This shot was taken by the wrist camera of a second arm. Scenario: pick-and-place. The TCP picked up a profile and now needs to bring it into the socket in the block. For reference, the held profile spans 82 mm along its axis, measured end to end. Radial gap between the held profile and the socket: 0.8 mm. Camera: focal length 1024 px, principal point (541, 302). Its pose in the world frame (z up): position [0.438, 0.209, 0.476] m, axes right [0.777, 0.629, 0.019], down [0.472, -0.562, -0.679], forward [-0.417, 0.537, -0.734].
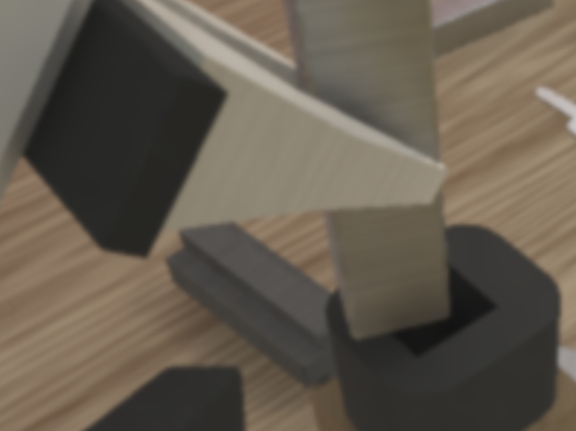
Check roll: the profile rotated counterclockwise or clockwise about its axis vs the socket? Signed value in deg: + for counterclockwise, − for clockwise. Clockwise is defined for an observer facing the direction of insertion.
-23
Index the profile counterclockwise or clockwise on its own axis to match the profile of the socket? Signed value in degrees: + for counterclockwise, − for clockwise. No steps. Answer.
23
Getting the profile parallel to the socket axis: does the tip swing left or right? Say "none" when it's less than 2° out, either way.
none
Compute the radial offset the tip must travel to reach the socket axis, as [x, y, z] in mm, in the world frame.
[2.6, 7.1, 0.0]
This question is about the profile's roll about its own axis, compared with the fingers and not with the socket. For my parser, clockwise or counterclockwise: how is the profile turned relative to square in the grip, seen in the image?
clockwise
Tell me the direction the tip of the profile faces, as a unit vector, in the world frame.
[-0.04, 0.03, -1.00]
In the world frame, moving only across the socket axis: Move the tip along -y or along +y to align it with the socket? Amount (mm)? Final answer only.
+y, 7.1 mm
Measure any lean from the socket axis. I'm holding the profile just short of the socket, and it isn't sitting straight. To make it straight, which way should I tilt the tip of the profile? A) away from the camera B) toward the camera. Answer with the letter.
B
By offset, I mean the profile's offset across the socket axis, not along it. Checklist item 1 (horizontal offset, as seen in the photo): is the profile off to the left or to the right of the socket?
Left
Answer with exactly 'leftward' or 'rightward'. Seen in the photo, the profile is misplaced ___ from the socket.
leftward
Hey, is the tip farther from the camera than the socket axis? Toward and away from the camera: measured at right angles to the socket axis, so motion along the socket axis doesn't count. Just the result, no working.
No
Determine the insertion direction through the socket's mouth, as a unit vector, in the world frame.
[0.00, 0.00, -1.00]
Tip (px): (391, 291)
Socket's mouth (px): (426, 303)
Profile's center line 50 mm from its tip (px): (366, 96)
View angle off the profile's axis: 41°
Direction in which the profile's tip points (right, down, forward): [-0.03, 0.64, 0.77]
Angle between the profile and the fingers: 46°
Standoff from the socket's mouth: 7.5 mm
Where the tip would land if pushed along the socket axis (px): (394, 316)
